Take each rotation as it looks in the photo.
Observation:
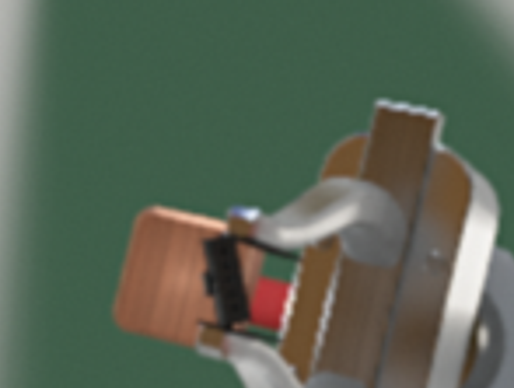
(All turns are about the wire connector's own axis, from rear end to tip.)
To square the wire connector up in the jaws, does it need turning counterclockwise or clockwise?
clockwise
